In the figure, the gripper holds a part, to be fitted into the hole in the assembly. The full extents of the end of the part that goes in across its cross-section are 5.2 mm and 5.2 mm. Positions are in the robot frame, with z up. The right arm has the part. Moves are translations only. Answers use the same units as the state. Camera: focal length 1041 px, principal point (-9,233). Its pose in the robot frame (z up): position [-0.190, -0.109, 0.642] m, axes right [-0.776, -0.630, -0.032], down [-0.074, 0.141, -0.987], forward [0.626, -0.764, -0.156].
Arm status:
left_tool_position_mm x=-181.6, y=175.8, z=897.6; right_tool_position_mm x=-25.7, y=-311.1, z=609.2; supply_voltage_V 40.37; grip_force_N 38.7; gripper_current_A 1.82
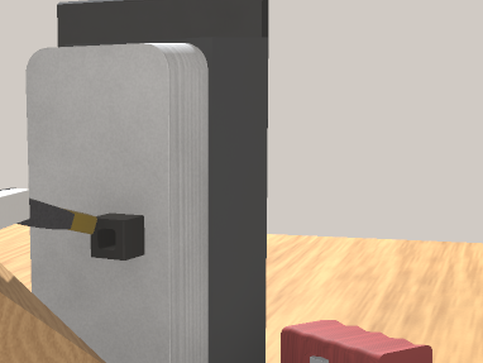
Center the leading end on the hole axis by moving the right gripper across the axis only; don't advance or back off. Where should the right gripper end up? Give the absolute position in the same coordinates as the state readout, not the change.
x=-30.7, y=-311.1, z=605.2
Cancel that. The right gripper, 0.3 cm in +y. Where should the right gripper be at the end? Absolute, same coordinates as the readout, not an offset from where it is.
x=-25.7, y=-308.1, z=609.2
